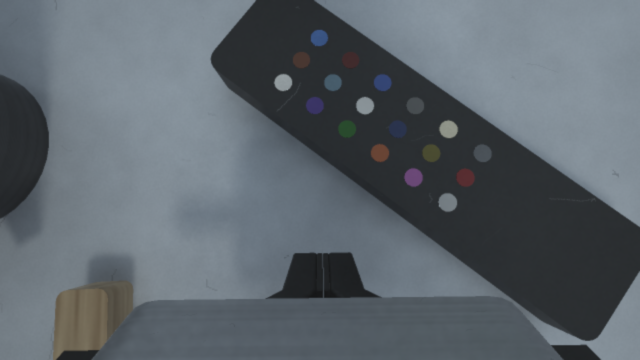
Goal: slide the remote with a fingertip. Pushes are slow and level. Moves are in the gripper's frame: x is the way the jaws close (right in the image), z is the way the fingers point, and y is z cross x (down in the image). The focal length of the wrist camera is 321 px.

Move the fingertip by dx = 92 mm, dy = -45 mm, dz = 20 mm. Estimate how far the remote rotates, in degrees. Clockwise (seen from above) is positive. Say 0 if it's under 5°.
-36
